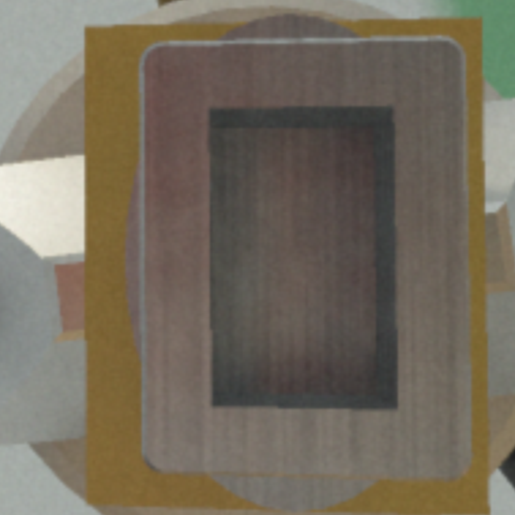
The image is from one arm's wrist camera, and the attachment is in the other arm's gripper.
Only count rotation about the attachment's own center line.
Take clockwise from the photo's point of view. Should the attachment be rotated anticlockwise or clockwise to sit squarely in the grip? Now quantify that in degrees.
7° anticlockwise
